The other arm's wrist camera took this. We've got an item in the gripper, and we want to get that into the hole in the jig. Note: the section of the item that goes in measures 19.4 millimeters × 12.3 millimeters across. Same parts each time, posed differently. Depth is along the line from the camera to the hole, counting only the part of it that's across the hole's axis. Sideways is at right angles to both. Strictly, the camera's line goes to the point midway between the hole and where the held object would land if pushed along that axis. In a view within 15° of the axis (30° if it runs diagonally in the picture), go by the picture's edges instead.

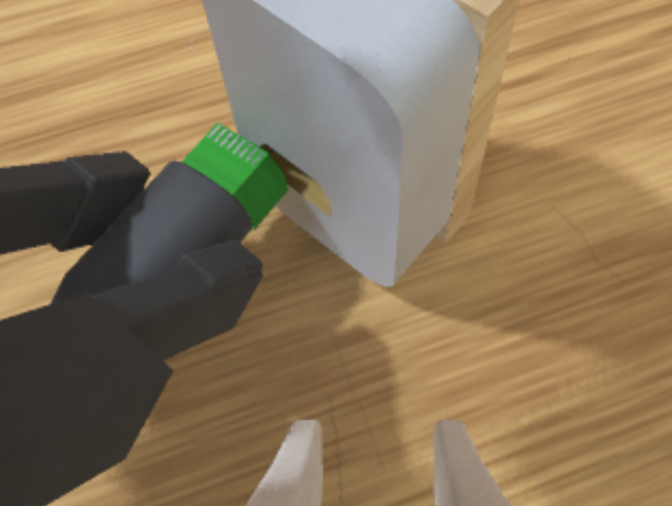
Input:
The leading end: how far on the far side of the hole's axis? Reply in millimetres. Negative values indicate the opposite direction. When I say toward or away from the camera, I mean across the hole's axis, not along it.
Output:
7

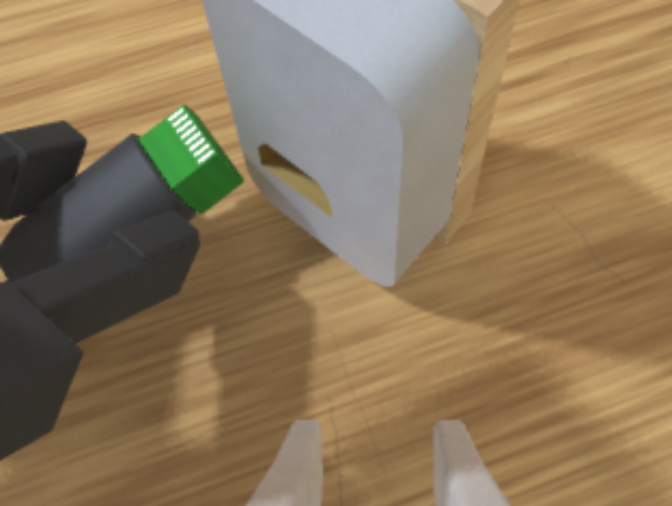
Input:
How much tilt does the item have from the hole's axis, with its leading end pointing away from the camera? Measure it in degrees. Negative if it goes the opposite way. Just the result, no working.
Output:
-20.4
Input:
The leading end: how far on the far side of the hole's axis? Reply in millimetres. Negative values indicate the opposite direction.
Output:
8

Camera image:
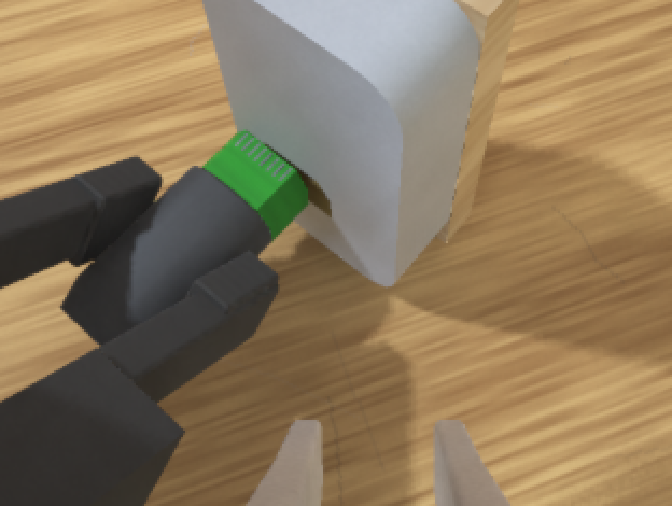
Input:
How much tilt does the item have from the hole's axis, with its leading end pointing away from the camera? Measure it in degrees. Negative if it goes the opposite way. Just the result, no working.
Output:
-0.9
